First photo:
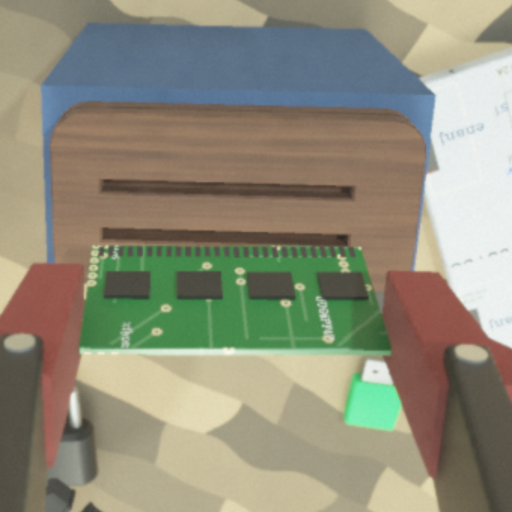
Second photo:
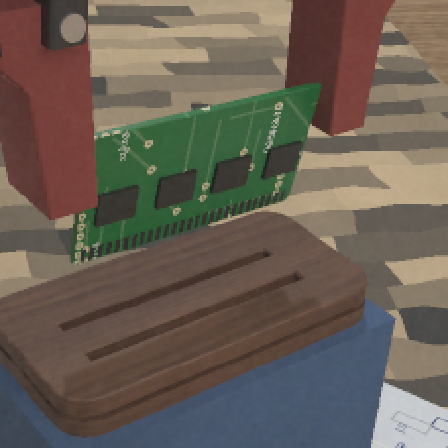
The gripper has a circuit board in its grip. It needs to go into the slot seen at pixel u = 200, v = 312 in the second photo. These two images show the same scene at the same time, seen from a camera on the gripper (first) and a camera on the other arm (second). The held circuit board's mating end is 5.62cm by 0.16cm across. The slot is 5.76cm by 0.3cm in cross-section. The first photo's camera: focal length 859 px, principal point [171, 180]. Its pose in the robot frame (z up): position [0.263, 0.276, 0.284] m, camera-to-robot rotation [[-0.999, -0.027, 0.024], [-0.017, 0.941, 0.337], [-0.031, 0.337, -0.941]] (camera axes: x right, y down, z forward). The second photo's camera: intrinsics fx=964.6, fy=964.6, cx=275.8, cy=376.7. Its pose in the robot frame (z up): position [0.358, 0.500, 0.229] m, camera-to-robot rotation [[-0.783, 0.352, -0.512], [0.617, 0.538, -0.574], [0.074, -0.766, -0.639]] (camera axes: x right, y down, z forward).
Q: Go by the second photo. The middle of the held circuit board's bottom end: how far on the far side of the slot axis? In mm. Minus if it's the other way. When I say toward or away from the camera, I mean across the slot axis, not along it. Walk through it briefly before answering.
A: The second photo: leading end at [186, 229], slot at [200, 312]
The first photo: leading end at [226, 248], slot at [224, 237]
Let g be the gap along the axis, d the offset away from the second photo's camera, and s the offset to the right in the second photo
s ≈ -3.6 mm
In the second photo it looks 18.0 mm out along the axis: 0.81 g + 0.59 d + 0.01 s = 18.0
In the first photo it looks 2.3 mm out along the axis: 0.4 g - 0.69 d + 0.6 s = 2.3
Solving: g = 19.0 mm, d = 4.5 mm
Answer: 4.5
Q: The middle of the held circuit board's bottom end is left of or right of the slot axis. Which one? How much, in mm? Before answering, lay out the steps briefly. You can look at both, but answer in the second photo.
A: Leading end at [186, 229], slot at [200, 312]
Gap along the axis ≈ 18.9 mm
Pushed straight in, it lands at [184, 300]
Its miss has a component of 15.7 px left
Scale that way ≈ 4.4 px/mm
Offset = 15.7 / 4.4 = 3.6 mm
Answer: Left, 3.6 mm
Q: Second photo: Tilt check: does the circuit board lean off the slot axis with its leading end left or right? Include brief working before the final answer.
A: Leading end at [186, 229]
30 mm back along its center line: [210, 112]
If it were straight, that would be at [188, 97]
The difference has a component of 23.0 px right
At about 5.12 px/mm, that's 23.0 / 5.12 = 4.5 mm
Its rear end leans asin(4.5 / 30) = 9° that way, so its leading end points left
Answer: Left
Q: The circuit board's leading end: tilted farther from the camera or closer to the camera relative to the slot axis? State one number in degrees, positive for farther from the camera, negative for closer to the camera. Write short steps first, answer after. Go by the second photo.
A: If it were straight, the circuit board would be seen about 59° from end-on
It's seen about 50° from end-on
Its rear end leans 59 - 50 = 9° closer to the camera, so its leading end points farther from the camera
Answer: 9
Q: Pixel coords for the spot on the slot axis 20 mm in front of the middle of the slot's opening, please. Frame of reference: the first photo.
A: [227, 275]
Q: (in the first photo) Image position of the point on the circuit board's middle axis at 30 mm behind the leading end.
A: [235, 348]
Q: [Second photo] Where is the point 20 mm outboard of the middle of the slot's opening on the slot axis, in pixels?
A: [202, 236]
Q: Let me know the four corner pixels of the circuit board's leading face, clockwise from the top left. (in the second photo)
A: [72, 260], [280, 197], [284, 201], [76, 265]
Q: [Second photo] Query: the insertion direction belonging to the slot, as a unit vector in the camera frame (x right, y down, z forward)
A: [-0.07, 0.77, 0.64]
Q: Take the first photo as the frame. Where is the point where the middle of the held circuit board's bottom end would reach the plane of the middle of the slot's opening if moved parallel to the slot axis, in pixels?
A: [224, 214]
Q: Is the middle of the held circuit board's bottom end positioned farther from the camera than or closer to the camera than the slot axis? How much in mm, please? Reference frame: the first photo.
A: Closer, 5.8 mm
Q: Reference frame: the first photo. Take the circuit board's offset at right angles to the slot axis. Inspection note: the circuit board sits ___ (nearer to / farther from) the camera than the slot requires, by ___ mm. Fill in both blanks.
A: Nearer to, 5.8 mm
